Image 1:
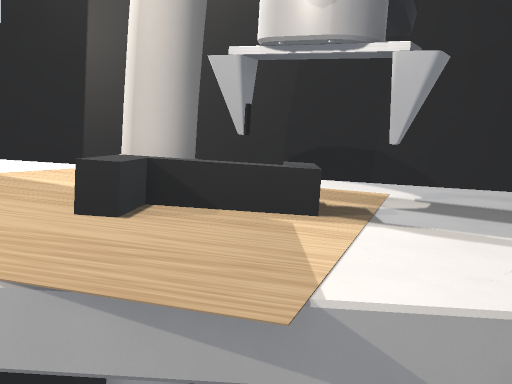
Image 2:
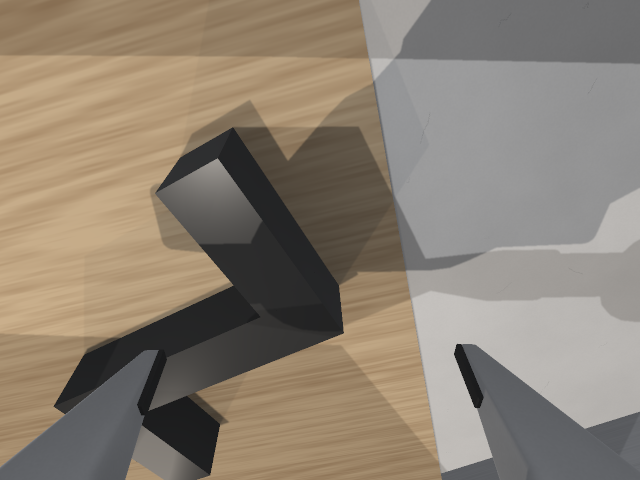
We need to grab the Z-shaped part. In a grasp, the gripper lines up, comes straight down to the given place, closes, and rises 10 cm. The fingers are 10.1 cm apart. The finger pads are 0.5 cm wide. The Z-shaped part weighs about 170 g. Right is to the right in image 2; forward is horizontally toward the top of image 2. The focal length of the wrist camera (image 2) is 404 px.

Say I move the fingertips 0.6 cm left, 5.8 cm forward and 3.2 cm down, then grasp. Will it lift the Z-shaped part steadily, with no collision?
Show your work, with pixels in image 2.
Open fingertips: [140, 161] and [438, 159]
Their height above the table: 1.6 cm
Way in: clear.
The fingers overlap it by 1.4 cm from their tips.
They only catch its edge, so the first finger pushes it aside.
Answer: No.

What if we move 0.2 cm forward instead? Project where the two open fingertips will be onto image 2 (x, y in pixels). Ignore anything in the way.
[164, 349] and [455, 344]

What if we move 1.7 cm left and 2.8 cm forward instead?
[90, 293] and [416, 288]

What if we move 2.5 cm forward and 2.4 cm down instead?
[171, 256] and [446, 252]

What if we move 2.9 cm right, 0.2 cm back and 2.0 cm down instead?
[255, 317] and [509, 313]
